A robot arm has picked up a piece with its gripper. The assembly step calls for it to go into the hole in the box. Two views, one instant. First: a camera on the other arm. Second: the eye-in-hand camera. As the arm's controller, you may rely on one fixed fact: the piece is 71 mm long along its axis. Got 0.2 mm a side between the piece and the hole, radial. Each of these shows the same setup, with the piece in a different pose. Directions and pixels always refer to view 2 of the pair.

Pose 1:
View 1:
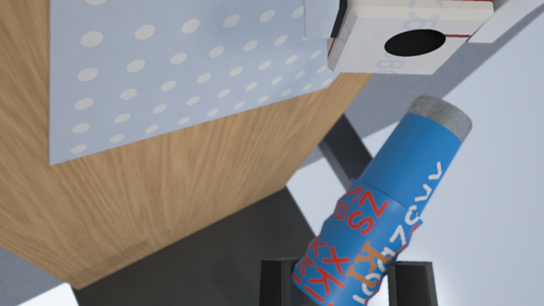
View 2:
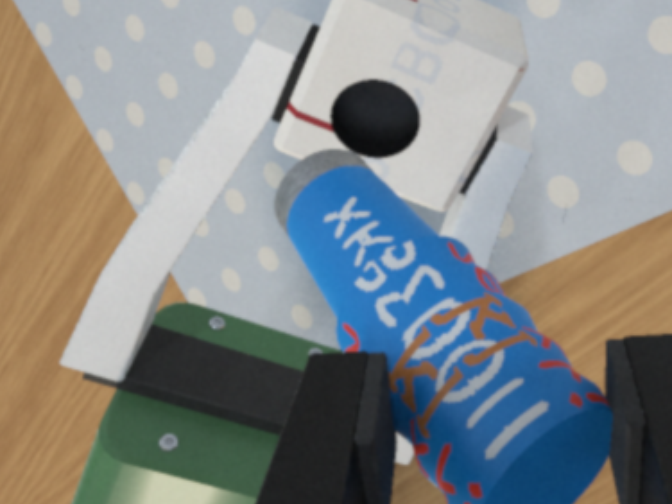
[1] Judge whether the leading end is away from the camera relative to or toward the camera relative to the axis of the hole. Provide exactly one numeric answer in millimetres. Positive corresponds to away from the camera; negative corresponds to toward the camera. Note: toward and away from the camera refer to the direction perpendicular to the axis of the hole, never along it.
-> +3.8

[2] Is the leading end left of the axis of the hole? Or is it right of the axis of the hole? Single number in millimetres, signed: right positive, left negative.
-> -7.0

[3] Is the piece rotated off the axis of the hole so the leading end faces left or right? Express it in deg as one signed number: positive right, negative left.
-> -33

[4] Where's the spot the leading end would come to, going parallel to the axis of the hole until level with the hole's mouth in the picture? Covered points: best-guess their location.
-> [340, 126]

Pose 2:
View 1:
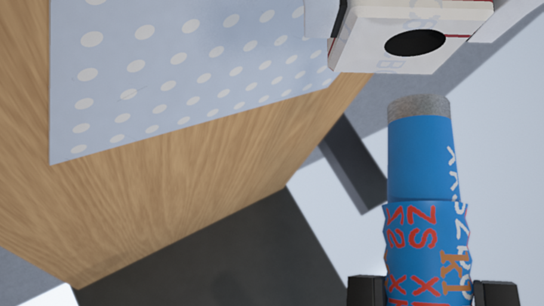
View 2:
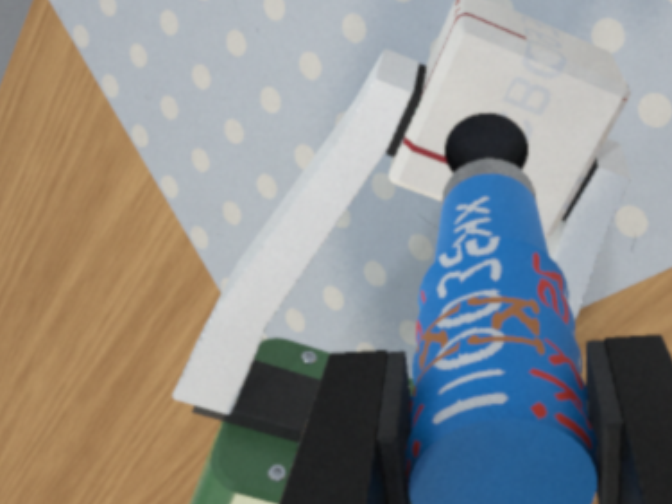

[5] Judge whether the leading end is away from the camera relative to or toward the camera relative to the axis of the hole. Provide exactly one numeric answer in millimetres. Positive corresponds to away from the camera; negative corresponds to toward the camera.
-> 0.0

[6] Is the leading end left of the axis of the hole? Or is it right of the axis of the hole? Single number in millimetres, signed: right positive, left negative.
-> 0.0

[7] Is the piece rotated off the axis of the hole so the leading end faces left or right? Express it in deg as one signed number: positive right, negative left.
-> 0

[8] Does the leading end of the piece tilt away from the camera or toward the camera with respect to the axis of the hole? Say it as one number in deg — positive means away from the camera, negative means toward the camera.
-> 0

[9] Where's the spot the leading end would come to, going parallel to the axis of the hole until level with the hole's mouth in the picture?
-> [486, 151]

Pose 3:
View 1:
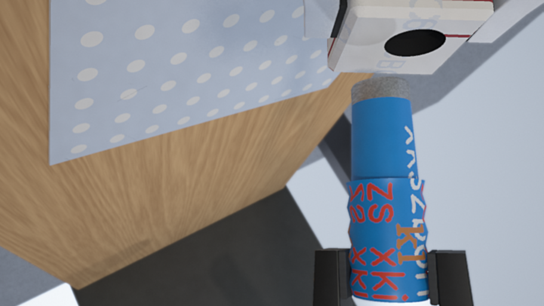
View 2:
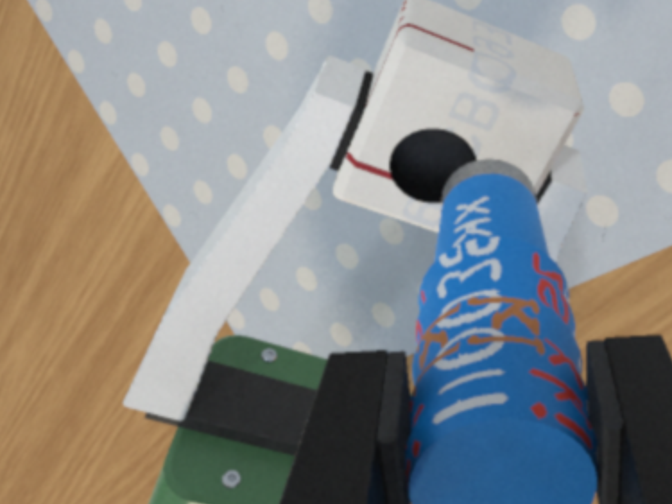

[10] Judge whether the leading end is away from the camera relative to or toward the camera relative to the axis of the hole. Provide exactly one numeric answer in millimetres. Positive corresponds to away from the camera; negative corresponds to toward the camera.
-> -0.7

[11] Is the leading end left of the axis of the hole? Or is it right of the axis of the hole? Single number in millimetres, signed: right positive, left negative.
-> +12.1

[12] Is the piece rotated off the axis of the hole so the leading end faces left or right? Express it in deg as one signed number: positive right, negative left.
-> 0

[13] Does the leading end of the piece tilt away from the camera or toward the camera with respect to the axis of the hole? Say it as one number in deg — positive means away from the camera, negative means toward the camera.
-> +4

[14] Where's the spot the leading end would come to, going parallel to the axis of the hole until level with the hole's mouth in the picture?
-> [487, 164]

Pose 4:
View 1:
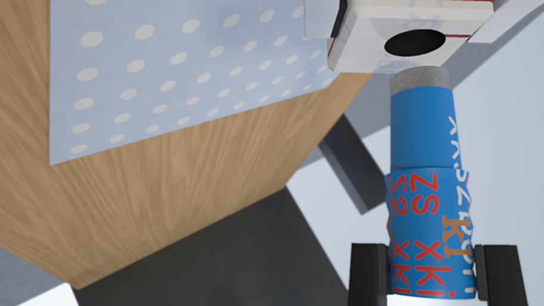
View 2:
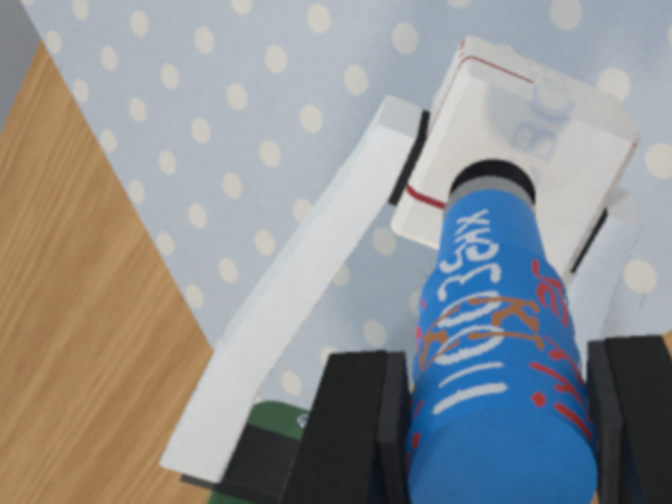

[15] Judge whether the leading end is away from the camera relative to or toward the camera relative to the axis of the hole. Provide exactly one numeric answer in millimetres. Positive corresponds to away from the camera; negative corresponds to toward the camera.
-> -1.7

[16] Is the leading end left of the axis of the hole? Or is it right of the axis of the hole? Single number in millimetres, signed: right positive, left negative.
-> -1.0

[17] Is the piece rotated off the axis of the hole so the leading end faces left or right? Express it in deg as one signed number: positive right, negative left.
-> 0

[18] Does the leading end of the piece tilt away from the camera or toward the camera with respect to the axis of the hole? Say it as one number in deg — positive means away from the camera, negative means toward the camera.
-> 0

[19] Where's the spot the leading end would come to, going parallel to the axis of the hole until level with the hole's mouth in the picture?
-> [487, 192]

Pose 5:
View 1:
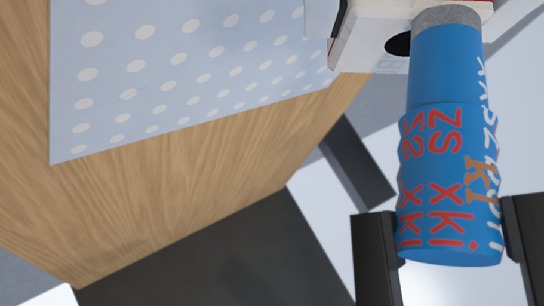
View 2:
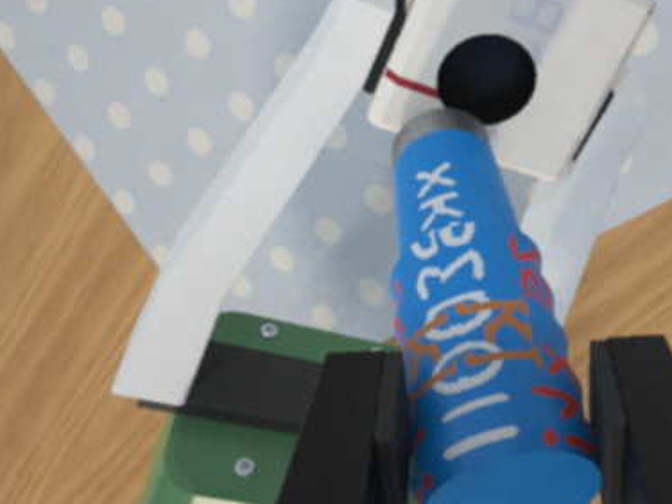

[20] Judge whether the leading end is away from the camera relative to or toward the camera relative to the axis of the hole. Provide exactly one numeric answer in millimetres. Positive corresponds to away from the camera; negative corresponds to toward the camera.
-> +11.0

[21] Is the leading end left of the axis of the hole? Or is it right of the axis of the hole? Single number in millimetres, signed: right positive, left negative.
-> -11.7

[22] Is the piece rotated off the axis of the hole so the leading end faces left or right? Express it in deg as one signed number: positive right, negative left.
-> -1

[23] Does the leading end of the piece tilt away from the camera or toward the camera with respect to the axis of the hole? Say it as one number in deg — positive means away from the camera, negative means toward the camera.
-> -10

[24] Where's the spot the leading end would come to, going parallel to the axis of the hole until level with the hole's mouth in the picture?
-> [439, 140]
